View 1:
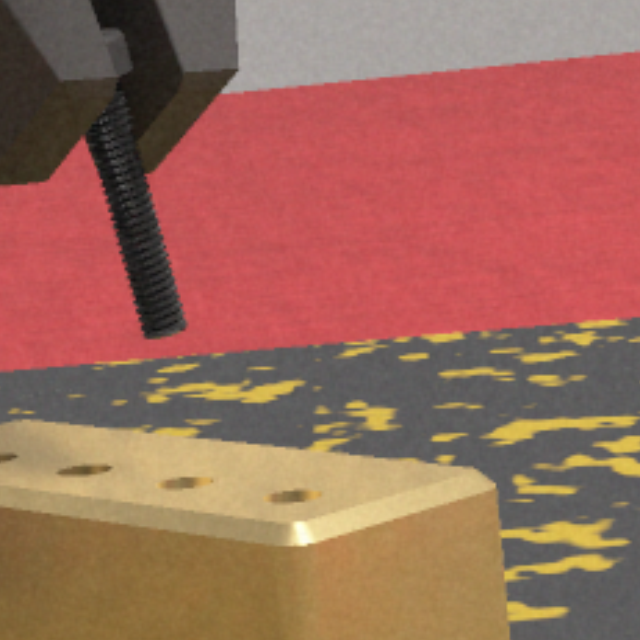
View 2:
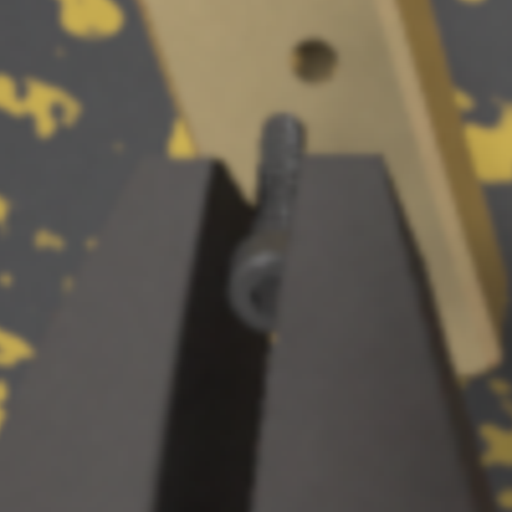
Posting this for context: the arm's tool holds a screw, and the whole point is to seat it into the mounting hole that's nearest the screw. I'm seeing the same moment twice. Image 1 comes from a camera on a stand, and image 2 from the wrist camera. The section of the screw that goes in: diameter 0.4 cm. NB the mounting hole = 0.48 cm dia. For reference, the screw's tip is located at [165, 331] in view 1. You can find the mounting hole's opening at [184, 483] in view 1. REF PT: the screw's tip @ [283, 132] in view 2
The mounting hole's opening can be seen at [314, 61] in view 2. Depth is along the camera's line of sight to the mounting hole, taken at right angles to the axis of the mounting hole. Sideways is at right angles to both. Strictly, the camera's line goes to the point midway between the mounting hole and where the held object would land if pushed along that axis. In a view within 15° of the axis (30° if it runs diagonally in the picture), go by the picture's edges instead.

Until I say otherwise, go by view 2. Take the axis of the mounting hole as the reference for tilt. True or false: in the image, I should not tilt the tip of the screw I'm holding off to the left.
True
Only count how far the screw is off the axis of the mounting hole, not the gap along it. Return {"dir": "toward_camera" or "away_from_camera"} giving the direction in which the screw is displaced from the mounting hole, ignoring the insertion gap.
{"dir": "away_from_camera"}
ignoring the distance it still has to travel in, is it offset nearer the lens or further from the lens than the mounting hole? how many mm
further from the lens, 1 mm
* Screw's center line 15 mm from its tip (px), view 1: [118, 160]
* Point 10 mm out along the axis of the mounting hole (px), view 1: [172, 363]
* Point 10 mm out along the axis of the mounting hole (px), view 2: [291, 106]
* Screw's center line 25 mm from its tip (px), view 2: [275, 293]
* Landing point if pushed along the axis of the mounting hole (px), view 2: [312, 73]
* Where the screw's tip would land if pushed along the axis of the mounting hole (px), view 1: [180, 480]
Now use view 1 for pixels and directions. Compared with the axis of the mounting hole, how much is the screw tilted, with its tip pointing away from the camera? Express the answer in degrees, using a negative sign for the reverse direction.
5.9
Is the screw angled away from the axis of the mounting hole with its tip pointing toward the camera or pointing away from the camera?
Away
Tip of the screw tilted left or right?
Right
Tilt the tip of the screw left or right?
Left
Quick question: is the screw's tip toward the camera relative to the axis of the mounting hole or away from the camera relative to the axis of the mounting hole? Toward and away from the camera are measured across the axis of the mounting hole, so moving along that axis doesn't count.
Away
